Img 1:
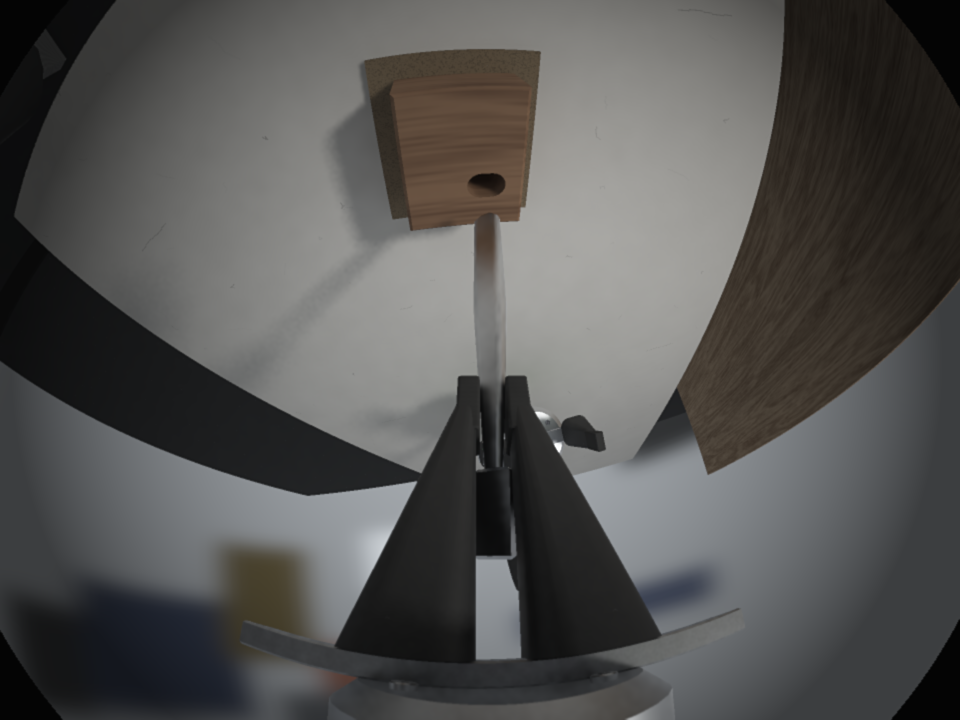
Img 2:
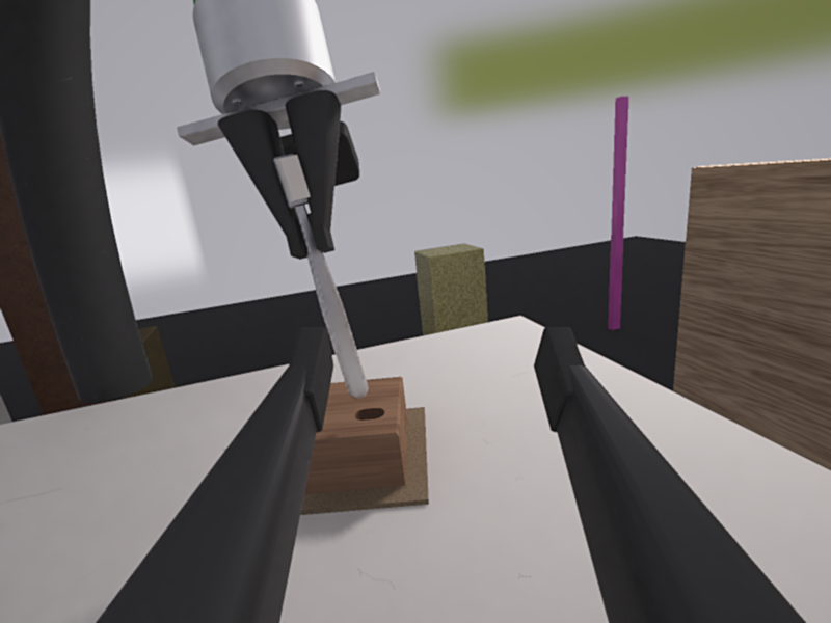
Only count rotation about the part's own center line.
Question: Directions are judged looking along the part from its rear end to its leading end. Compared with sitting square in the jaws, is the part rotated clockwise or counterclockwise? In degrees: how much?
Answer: counterclockwise, 26°
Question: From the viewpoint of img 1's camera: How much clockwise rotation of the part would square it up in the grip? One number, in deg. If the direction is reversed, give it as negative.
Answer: 26
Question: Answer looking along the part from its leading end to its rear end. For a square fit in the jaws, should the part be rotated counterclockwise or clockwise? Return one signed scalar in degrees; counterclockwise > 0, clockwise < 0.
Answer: 26
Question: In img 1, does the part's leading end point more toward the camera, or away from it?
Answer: away
